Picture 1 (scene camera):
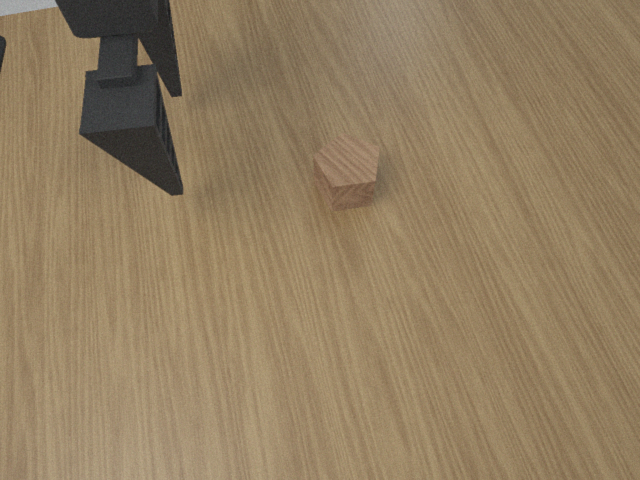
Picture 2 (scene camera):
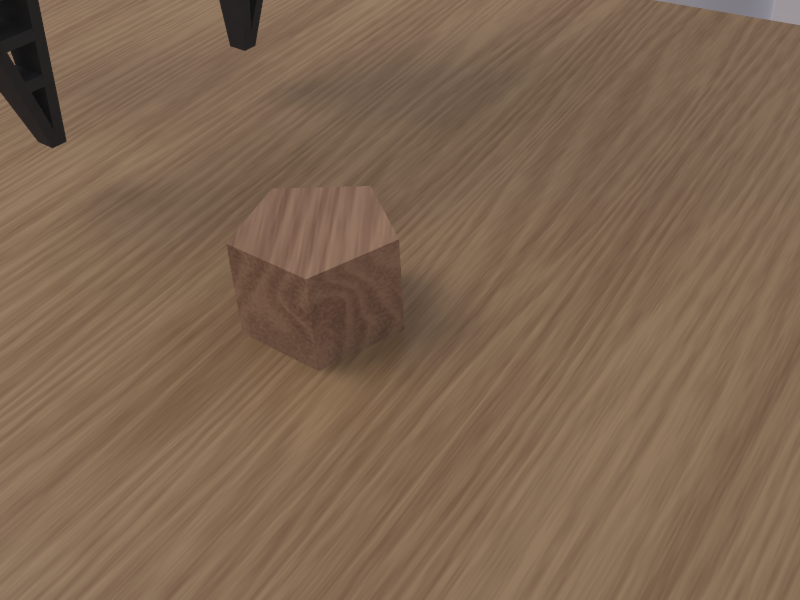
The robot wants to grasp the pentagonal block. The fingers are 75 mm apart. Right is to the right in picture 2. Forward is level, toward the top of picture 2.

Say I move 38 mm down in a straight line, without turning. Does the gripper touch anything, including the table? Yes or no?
Yes
